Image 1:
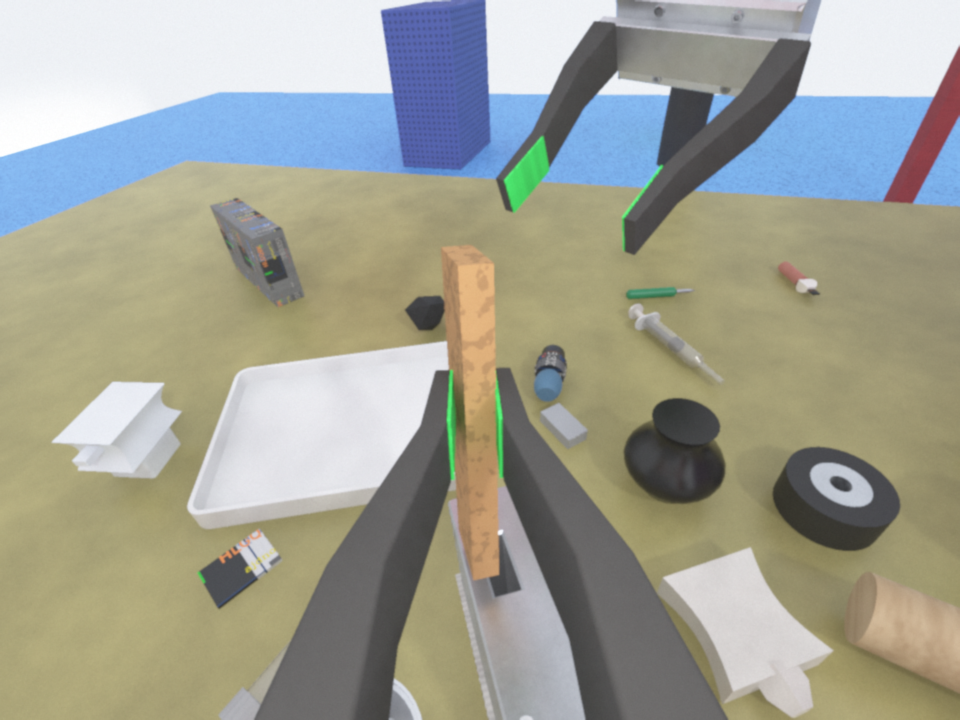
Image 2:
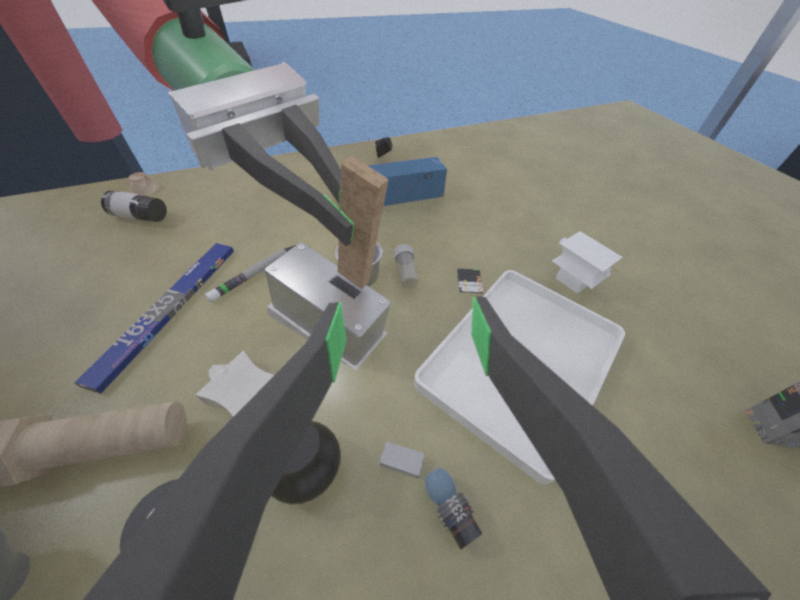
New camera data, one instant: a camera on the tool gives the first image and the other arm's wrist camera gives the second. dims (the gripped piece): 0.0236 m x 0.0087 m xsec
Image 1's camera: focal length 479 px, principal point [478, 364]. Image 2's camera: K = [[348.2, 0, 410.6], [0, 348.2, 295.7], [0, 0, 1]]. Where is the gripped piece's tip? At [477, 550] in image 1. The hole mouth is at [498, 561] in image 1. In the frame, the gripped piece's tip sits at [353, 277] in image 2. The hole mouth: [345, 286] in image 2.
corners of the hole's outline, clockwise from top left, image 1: [477, 538], [501, 532], [521, 587], [494, 595]
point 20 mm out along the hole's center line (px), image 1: [493, 522]
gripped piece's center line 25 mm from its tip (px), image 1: [475, 494]
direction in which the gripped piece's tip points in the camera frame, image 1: [0.03, 0.91, 0.42]
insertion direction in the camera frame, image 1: [0.10, 0.86, 0.50]
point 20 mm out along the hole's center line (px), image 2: [346, 269]
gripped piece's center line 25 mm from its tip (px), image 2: [355, 258]
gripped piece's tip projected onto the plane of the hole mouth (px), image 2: [352, 282]
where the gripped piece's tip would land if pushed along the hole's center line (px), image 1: [479, 562]
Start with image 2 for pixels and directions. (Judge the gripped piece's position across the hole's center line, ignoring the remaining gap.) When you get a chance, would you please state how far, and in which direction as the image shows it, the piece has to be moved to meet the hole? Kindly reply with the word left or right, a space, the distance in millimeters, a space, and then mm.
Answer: left 5.1 mm
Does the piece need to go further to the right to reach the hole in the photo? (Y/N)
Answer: N
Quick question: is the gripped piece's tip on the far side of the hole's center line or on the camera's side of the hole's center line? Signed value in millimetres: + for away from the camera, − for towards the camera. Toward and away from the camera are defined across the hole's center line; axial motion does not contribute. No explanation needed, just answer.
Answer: 4.4
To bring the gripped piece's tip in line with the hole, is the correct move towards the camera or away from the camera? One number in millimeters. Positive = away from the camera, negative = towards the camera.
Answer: -4.4
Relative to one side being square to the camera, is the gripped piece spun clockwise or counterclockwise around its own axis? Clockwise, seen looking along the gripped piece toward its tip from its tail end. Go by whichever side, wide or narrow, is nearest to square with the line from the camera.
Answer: clockwise
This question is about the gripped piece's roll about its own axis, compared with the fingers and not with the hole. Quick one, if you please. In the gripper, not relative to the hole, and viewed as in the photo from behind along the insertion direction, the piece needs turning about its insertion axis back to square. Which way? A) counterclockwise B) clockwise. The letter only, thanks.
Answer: B
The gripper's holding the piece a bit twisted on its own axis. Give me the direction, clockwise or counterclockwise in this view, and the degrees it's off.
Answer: Counterclockwise, 12°
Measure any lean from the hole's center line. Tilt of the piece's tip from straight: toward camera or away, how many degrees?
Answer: Away, 6°
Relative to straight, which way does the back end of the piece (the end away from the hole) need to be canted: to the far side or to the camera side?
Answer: Far side
